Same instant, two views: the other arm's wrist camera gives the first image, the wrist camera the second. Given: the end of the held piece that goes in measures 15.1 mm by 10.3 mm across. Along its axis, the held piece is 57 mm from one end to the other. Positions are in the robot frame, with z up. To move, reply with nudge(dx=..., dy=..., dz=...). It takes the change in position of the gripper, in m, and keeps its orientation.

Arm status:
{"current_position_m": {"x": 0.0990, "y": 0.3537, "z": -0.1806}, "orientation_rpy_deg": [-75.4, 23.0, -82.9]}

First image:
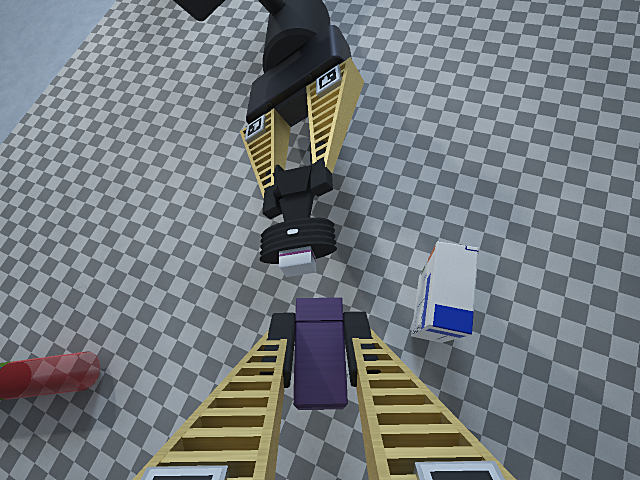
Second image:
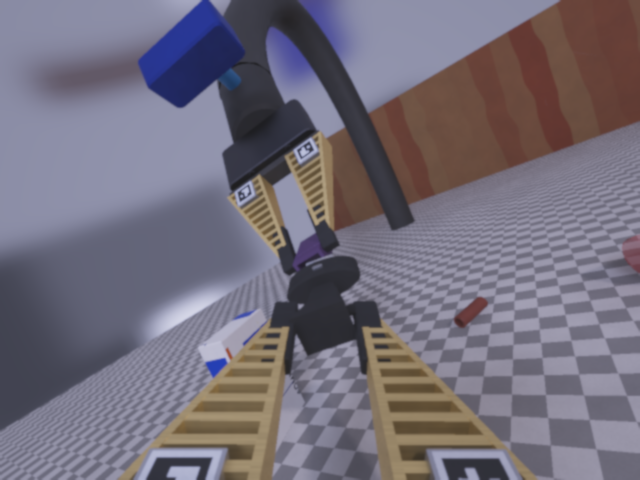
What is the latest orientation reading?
[-75.4, 23.0, -82.9]
